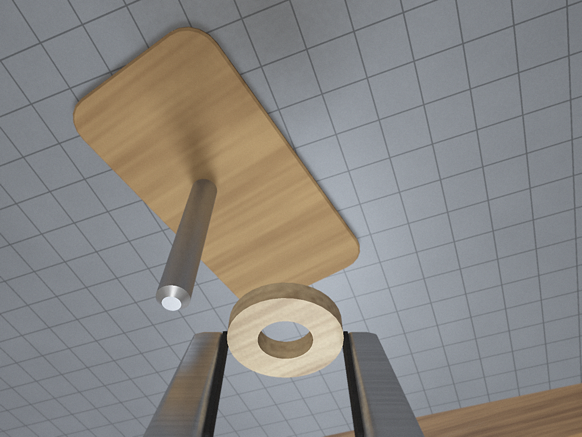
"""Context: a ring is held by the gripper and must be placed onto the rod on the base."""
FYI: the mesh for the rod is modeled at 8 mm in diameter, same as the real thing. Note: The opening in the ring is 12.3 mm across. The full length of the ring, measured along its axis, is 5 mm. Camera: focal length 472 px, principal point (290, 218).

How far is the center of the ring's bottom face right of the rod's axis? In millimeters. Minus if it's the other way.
+26.5
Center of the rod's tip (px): (171, 303)
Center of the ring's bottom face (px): (285, 323)
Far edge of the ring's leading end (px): (276, 359)
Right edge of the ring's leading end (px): (340, 330)
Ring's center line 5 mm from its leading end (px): (285, 340)
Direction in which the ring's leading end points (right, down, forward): [0.00, -0.57, 0.82]
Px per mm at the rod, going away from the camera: 3.1
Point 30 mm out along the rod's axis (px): (136, 425)
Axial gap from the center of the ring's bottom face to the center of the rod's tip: 2.0 mm
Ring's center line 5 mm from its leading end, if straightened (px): (285, 340)
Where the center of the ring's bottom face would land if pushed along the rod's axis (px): (285, 317)
